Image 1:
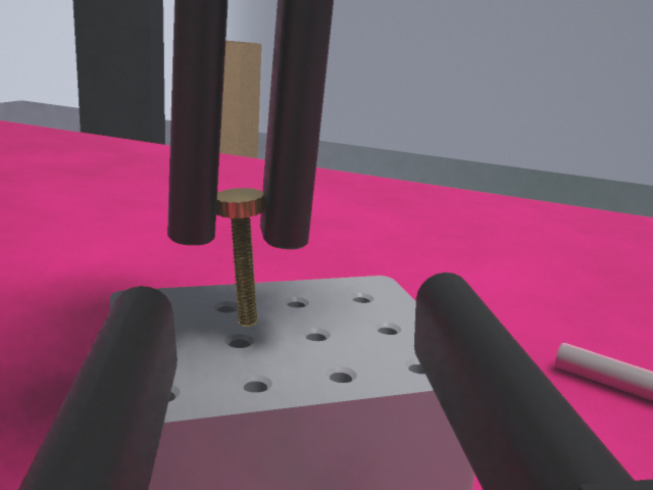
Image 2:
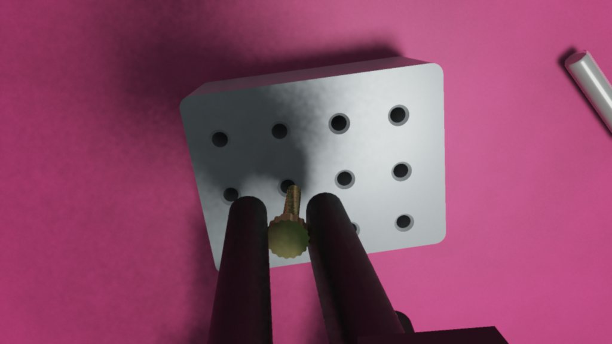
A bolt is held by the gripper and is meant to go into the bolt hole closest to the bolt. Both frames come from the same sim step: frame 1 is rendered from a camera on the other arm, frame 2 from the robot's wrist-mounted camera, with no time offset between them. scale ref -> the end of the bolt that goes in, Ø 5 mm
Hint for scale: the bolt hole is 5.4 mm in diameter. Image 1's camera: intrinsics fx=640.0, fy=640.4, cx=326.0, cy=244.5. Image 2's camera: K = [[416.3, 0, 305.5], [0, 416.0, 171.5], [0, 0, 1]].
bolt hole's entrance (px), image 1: (239, 340)
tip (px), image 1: (248, 322)
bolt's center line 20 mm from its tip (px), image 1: (242, 249)
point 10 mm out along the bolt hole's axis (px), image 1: (240, 305)
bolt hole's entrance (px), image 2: (287, 187)
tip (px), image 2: (294, 191)
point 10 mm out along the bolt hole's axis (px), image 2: (288, 198)
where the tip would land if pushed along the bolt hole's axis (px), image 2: (293, 186)
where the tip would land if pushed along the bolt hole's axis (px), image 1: (247, 339)
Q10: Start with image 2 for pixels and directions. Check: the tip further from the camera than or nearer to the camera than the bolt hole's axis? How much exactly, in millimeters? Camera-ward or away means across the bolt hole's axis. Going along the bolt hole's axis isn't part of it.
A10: 0 mm
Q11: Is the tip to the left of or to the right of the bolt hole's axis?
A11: right
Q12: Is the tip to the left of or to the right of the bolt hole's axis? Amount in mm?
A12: 2 mm right
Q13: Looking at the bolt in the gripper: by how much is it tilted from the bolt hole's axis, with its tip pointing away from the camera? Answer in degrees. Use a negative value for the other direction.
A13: -0.5
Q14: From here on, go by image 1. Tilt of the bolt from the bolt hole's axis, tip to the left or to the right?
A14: right
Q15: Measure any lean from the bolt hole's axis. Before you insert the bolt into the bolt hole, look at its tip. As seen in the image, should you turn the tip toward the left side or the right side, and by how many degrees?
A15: The left side, 5.3 degrees
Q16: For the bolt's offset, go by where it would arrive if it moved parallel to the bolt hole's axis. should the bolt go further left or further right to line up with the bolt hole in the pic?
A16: further left
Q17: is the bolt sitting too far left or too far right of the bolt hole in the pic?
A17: too far right
